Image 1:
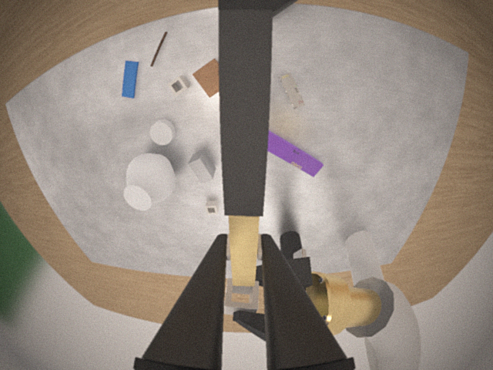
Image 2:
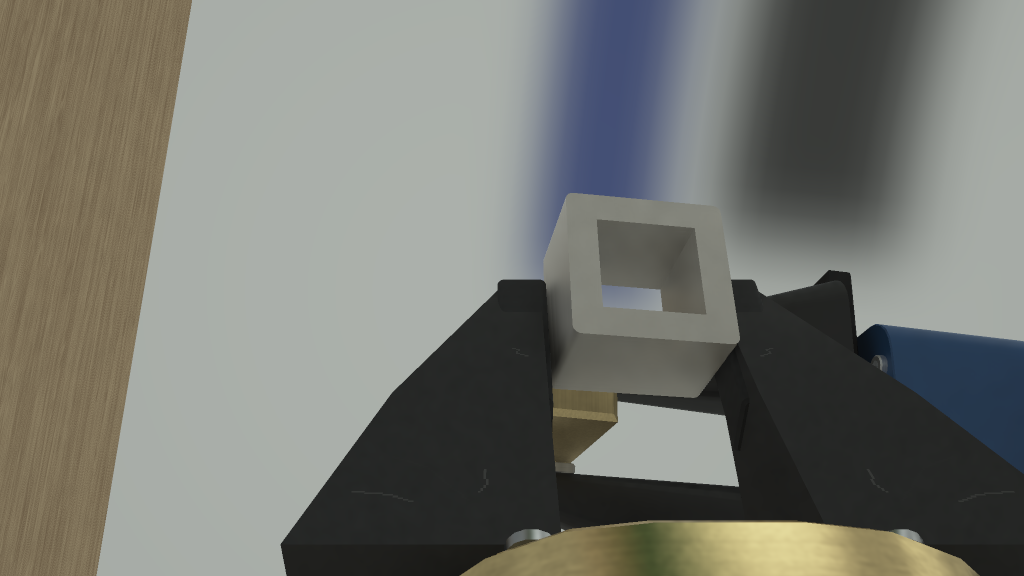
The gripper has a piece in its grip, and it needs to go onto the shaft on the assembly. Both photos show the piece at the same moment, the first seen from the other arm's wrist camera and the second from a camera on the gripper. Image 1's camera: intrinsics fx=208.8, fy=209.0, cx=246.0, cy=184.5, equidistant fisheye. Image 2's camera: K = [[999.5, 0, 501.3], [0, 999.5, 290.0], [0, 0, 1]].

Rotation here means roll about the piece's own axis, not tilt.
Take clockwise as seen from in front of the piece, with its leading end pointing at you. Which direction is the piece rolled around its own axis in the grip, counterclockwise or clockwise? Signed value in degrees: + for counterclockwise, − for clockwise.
-0.5
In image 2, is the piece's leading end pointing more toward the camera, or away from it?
Away
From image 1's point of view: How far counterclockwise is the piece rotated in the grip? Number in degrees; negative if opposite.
-0.5
